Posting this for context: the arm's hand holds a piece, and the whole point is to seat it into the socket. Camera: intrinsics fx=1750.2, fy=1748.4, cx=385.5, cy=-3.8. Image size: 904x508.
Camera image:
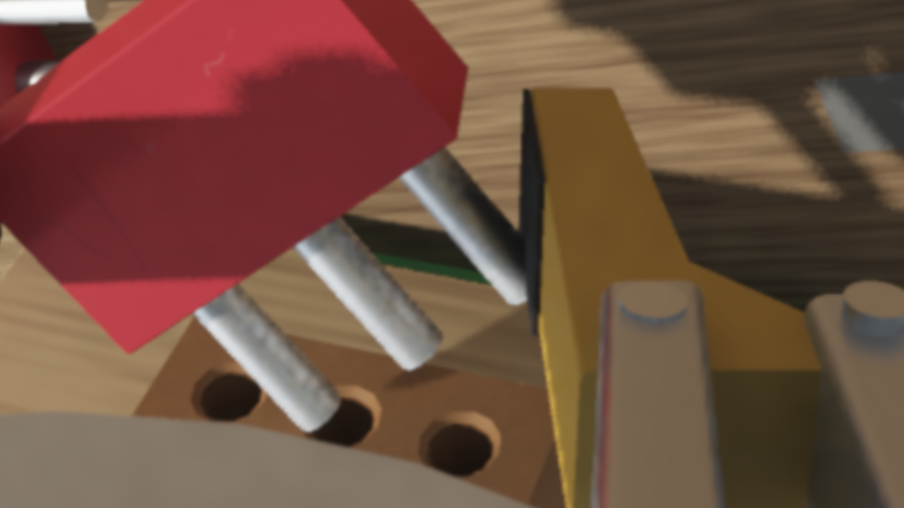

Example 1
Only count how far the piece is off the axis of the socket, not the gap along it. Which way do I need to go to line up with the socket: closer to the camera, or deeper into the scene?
Deeper into the scene.
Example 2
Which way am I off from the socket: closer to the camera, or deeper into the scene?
Closer to the camera.
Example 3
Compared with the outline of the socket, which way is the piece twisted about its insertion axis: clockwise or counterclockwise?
It's twisted counterclockwise.
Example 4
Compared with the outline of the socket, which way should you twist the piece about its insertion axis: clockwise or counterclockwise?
Twist it clockwise.
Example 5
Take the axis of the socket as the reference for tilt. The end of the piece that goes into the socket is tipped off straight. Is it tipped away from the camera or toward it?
toward
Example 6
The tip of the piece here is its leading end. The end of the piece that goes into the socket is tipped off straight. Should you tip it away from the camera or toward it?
away
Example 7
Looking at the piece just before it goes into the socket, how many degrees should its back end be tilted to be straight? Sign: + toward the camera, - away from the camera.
+22°
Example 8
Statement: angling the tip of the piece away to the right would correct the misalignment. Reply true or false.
false
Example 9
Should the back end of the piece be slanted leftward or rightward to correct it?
It should be slanted rightward.
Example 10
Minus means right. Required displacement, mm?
9 mm
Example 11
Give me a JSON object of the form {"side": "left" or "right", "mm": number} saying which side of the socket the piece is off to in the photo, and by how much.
{"side": "right", "mm": 9}
